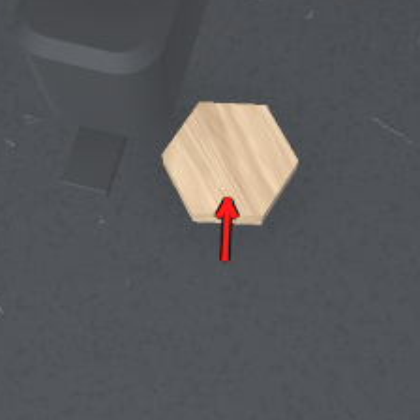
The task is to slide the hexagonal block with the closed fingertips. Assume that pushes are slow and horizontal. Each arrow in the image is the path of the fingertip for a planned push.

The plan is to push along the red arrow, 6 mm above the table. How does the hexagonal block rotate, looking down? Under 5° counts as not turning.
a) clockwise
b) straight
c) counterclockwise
b
